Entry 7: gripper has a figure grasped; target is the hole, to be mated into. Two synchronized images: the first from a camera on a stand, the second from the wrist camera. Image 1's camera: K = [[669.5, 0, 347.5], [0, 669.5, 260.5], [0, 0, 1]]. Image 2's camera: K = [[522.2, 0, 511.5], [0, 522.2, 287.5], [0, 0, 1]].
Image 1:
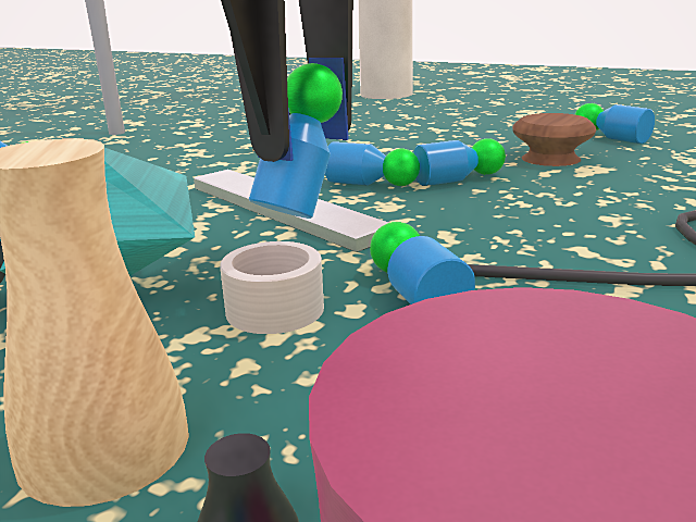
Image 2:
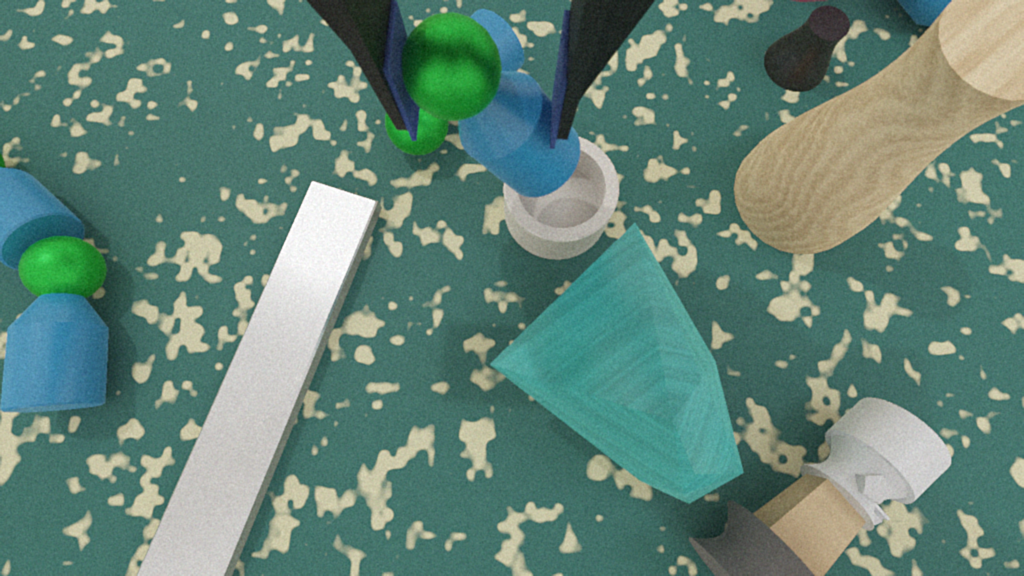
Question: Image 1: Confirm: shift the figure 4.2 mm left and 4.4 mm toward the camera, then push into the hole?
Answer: Not yet. Swing the figure's back end 20.2° left and 22.8° toward the camera, pivoting on its bottom. Then make that move, and push it straight in.
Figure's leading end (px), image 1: (280, 209)
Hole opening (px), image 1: (270, 259)
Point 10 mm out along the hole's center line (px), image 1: (268, 229)
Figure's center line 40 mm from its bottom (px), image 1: (314, 86)
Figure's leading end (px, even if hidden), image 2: (542, 159)
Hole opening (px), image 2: (561, 185)
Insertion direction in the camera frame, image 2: [0.00, 0.22, 0.98]
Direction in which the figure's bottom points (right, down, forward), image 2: [0.50, 0.24, 0.83]
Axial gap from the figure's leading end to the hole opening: 14.5 mm
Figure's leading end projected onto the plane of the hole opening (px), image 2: (539, 183)
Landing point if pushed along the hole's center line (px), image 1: (283, 252)
